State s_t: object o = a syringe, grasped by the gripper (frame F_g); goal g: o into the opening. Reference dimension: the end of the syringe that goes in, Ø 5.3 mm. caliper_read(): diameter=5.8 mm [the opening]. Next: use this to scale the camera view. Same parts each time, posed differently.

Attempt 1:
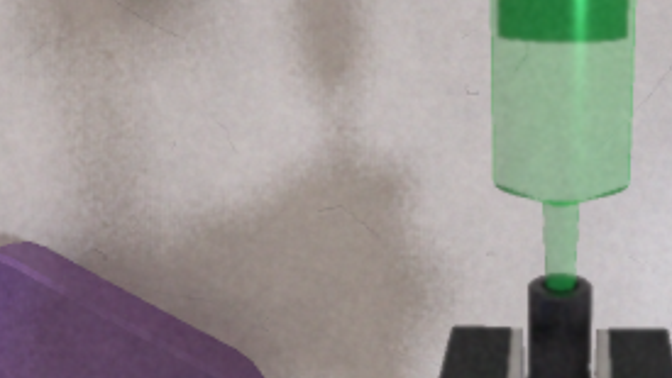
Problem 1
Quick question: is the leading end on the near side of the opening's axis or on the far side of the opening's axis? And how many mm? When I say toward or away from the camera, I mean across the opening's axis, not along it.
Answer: 0.0 mm

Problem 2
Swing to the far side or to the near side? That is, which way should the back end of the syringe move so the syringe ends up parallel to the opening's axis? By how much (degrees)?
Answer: 0°
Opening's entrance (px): (560, 284)

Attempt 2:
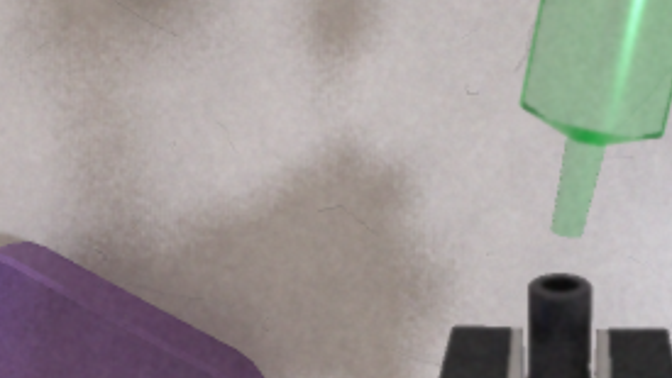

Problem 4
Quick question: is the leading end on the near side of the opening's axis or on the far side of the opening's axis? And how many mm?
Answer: 6.7 mm to the near side

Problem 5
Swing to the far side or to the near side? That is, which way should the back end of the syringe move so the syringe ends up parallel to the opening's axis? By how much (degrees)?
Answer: 4° to the near side
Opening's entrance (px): (560, 284)

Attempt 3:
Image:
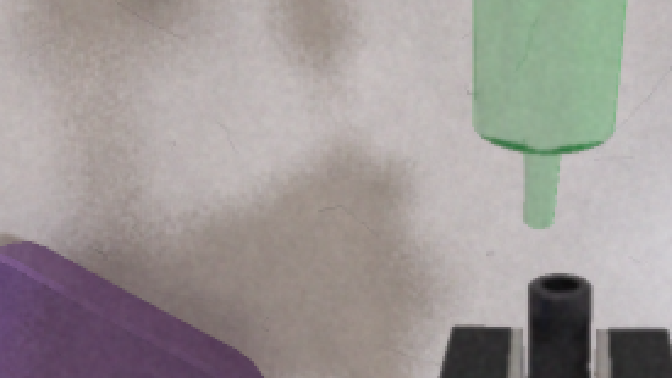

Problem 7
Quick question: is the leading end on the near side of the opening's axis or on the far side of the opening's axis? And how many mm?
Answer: 1.5 mm to the far side

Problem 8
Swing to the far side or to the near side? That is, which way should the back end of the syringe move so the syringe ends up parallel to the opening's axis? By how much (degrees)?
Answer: 13° to the far side
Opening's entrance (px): (560, 284)

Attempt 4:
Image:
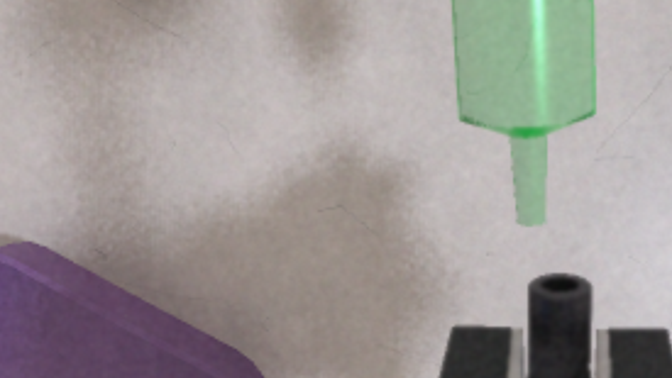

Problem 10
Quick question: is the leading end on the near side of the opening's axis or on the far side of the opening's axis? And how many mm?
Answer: 1.8 mm to the far side

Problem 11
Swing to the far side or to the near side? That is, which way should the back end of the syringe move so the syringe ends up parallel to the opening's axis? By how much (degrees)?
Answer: 2° to the near side
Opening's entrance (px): (560, 284)

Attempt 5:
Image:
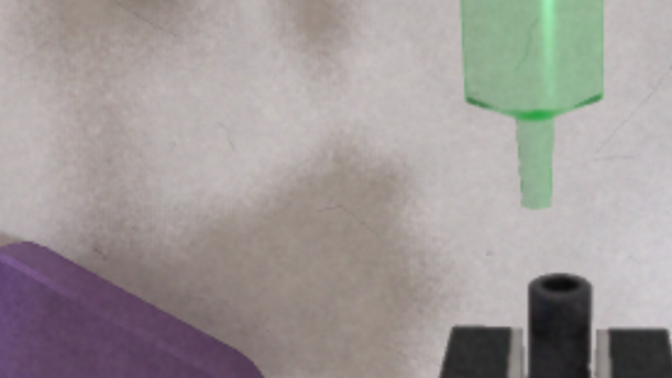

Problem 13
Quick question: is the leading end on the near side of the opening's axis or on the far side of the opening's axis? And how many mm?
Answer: 1.8 mm to the far side

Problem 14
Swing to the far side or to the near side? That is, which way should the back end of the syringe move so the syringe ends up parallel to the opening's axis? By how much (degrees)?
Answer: 0°
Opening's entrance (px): (560, 284)

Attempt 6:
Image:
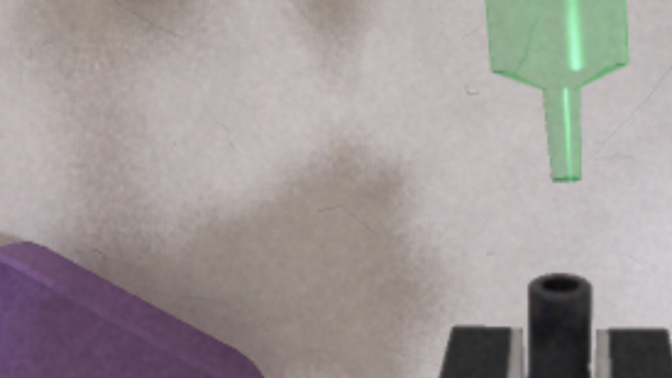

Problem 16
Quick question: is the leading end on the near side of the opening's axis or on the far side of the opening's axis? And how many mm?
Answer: 1.3 mm to the far side

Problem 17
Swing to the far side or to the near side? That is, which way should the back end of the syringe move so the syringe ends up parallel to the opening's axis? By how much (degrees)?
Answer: 7° to the near side
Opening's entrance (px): (560, 284)

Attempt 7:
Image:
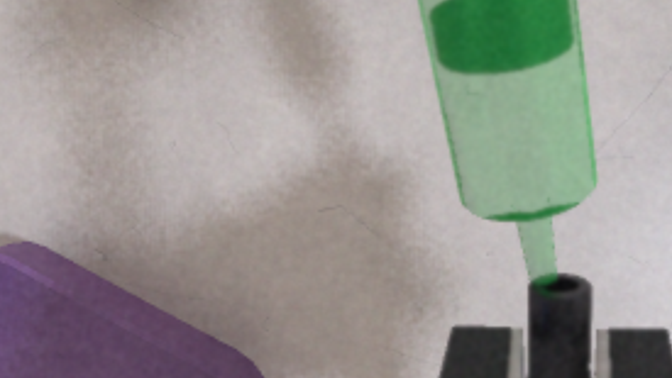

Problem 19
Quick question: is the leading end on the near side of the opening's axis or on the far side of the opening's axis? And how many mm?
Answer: 1.7 mm to the far side

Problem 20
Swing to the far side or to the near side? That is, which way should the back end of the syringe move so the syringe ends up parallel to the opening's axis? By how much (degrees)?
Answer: 14° to the far side
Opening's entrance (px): (560, 284)
